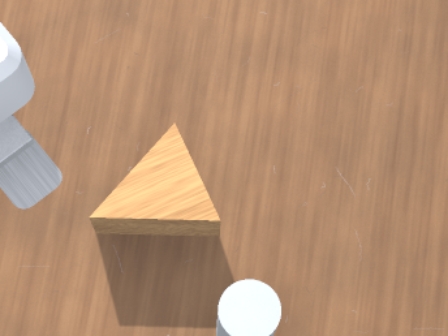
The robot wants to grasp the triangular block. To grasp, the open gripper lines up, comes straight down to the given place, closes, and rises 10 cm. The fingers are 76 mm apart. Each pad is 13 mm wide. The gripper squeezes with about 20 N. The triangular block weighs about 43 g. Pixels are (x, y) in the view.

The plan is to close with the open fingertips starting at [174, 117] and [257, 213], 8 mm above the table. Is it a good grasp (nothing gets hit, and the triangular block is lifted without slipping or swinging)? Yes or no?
No
